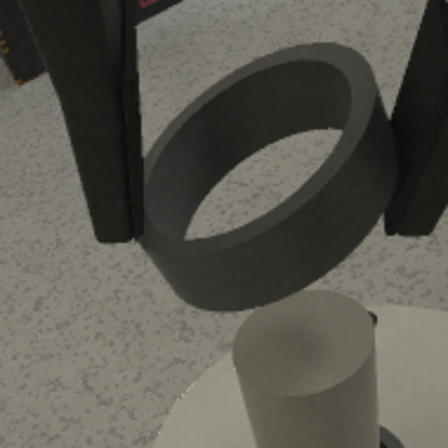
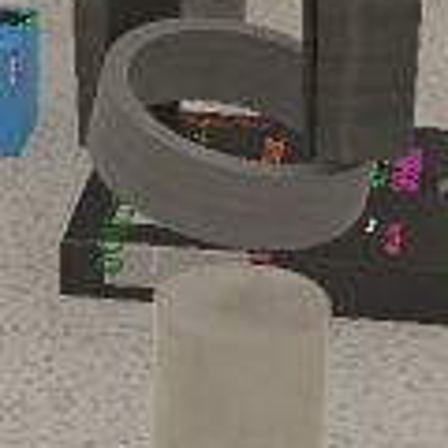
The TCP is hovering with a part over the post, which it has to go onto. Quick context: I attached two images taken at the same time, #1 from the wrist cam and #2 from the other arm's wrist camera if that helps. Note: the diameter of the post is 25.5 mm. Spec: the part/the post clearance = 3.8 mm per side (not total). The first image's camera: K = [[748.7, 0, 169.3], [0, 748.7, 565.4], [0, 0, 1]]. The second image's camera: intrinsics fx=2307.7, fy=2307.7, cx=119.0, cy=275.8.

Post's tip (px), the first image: x=301, y=340
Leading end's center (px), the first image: x=273, y=211
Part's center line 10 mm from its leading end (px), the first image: x=246, y=159
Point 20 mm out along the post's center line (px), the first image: x=286, y=248
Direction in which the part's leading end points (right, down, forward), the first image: [0.50, 0.40, 0.76]
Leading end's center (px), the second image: x=226, y=166
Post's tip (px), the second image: x=241, y=301
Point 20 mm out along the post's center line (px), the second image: x=246, y=174
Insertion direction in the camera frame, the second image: [-0.01, 0.90, 0.43]
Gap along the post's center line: 23.1 mm
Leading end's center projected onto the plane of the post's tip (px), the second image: x=221, y=315
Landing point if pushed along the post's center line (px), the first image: x=292, y=320
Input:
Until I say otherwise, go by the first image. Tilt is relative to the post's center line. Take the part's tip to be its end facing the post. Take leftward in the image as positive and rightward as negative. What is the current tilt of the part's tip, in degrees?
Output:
-15°
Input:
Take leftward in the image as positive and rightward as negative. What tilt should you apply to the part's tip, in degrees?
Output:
15°
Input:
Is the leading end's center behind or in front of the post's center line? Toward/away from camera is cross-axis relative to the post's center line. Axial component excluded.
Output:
Behind
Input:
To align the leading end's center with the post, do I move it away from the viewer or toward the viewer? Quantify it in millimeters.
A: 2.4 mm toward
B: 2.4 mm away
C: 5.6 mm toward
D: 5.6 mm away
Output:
C
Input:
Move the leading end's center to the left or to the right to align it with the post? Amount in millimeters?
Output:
1.1 mm right
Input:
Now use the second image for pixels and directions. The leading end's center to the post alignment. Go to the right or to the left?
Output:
Right
